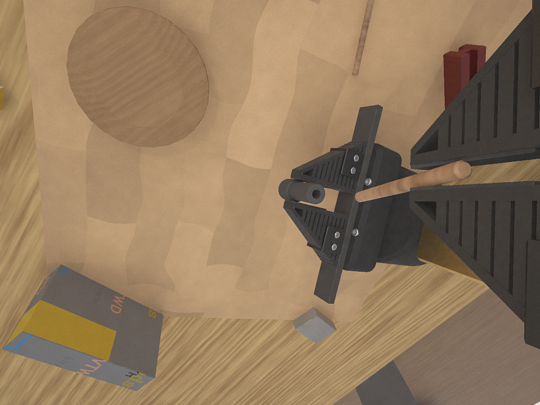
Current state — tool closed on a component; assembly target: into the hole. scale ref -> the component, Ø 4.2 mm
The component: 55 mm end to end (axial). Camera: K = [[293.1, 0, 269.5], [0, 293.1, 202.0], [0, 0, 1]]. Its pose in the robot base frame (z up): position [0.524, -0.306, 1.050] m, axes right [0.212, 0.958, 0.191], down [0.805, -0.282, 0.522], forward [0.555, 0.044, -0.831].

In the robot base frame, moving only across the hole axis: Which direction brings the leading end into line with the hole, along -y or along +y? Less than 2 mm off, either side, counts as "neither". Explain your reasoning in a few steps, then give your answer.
Move toward the bottom of the picture ≈ 1.7 mm, along [0.79, -0.42, 0.44]
Move to the far side ≈ 1.6 mm, along [0.48, 0.88, -0.03]
y: 1.7 × -0.42 + 1.6 × 0.88 = 0.7 mm
So: neither
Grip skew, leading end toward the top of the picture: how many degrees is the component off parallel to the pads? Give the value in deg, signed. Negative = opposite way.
-5
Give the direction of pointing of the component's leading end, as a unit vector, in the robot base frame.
[0.60, -0.08, -0.80]
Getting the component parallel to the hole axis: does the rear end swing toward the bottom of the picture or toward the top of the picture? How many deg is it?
9° down
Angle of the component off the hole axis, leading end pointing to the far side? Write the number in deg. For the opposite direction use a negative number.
14
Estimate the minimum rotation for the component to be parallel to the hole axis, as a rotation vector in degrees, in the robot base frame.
[-7, 14, -6]
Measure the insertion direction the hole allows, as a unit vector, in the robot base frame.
[0.37, -0.24, -0.90]
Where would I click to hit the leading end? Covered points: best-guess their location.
[359, 197]
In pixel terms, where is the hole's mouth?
[316, 194]
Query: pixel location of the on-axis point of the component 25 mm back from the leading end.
[391, 188]
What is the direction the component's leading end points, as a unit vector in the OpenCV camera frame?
[-0.10, 0.09, 0.99]
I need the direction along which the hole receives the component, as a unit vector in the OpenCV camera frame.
[-0.32, -0.10, 0.94]
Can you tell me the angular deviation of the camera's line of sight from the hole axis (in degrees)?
28
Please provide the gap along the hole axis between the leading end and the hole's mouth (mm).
39.1
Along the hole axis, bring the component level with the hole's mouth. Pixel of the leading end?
[314, 190]
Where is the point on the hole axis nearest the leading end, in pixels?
[362, 201]
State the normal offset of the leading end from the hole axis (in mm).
2.3
